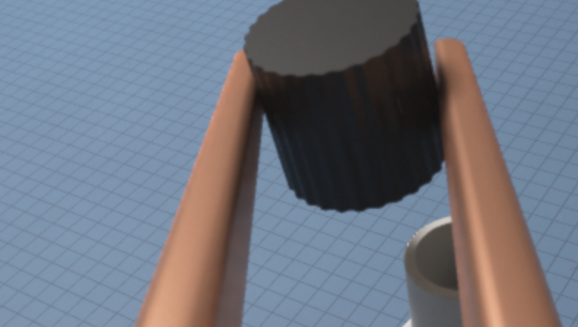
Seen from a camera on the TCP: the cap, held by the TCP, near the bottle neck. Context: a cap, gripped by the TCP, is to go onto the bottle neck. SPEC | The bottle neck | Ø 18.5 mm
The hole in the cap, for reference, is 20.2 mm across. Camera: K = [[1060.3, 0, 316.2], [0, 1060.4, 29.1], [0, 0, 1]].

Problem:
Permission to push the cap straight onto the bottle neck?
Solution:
Not yet. Swing the cap's upper end 6 degrees right, pivoting on its lower end. Shift the cap 12.8 mm right and 3.7 mm closer to the camera. Then guide it straight on.
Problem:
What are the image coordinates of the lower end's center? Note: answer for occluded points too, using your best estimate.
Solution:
x=366, y=156
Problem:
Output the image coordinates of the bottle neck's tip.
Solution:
x=465, y=254
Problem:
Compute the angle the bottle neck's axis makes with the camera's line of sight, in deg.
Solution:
48 degrees
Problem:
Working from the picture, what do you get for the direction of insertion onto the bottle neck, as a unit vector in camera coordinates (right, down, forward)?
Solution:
[0.13, 0.86, 0.50]
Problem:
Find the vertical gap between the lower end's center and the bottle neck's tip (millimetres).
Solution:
17.1 mm
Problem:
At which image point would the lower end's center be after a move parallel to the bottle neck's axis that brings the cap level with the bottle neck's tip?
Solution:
x=378, y=245
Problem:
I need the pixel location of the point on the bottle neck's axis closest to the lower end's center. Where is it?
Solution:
x=457, y=162
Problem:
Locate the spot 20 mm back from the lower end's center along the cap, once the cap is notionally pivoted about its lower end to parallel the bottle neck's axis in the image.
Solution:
x=350, y=37
